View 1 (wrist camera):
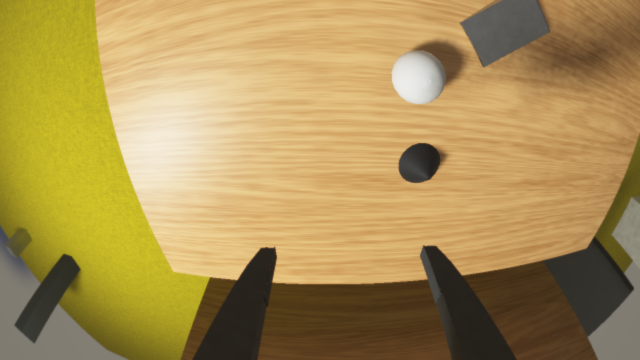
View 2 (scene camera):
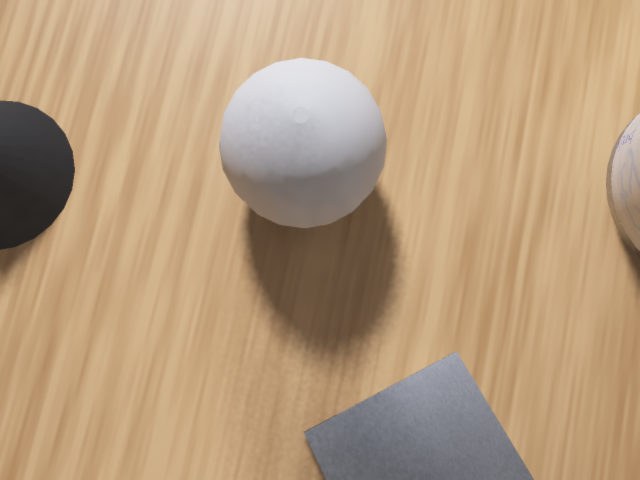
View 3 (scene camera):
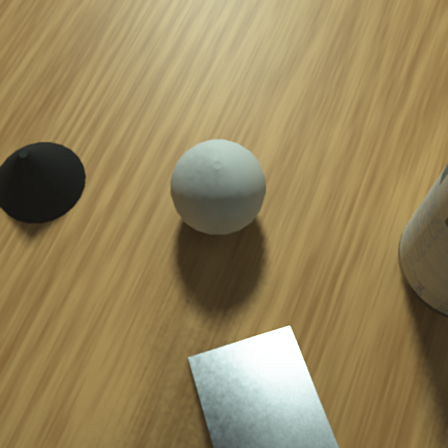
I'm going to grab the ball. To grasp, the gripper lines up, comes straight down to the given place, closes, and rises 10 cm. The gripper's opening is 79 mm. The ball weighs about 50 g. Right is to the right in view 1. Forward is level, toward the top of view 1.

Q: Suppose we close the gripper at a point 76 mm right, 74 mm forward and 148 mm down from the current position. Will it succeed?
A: Yes
